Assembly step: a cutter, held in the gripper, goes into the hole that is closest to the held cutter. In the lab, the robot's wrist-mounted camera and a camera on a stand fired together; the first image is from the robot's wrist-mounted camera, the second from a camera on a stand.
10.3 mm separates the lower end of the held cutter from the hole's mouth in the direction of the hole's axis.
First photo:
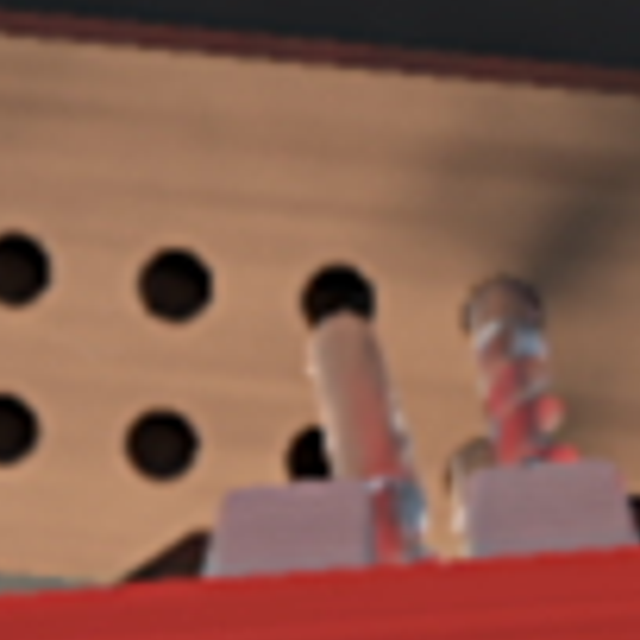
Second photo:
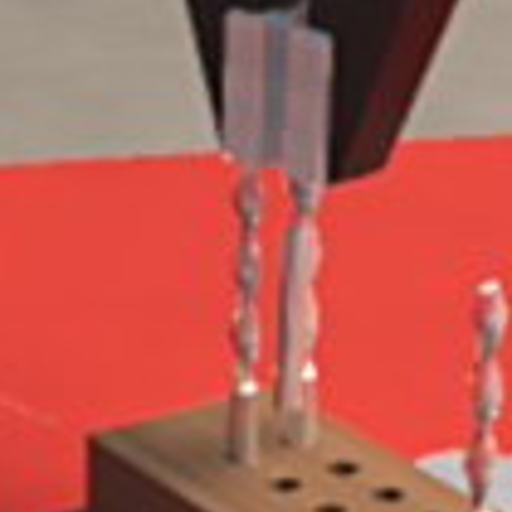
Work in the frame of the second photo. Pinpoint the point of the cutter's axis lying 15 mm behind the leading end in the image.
(293, 297)

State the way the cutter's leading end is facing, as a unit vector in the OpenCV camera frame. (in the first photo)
[-0.05, -0.33, 0.94]

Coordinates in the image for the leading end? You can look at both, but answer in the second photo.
(286, 409)

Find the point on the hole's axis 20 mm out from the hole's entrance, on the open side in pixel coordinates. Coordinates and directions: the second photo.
(287, 342)

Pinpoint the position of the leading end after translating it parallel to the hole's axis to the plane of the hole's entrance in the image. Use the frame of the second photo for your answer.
(285, 481)

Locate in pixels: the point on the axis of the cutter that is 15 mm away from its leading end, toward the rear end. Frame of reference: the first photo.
(368, 447)

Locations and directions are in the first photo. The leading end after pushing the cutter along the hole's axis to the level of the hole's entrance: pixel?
(345, 310)

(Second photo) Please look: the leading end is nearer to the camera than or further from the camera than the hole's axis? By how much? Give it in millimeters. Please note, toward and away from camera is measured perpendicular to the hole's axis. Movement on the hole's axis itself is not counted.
further, 0.7 mm

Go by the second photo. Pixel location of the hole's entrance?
(284, 483)

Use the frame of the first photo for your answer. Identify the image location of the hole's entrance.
(338, 301)

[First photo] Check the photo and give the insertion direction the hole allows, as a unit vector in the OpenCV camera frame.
[0.05, -0.21, 0.98]

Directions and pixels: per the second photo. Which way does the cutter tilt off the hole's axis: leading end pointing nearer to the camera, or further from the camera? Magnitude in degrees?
nearer, 9 degrees

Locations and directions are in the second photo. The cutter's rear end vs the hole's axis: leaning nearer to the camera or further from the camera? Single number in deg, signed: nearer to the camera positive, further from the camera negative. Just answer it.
-9

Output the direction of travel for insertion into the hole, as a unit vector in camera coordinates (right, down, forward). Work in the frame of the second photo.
[0.04, 0.93, 0.36]

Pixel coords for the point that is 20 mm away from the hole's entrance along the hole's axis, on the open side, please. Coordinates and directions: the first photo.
(331, 375)

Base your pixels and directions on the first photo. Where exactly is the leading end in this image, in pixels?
(342, 346)

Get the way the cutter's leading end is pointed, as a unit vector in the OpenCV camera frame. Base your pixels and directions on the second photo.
[-0.01, 0.98, 0.22]
